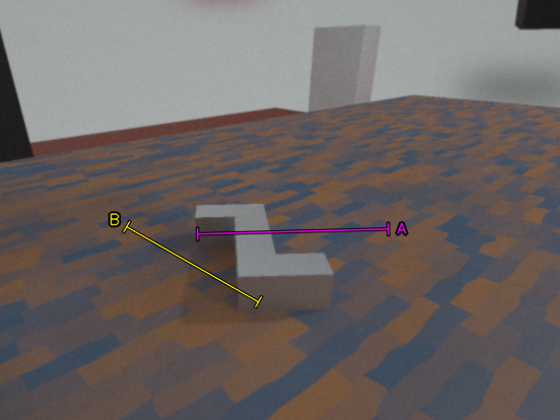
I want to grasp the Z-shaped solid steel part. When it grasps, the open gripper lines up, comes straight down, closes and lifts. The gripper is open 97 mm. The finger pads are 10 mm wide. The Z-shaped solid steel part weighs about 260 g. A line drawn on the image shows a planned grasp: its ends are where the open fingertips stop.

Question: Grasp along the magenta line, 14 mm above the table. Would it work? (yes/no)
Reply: yes
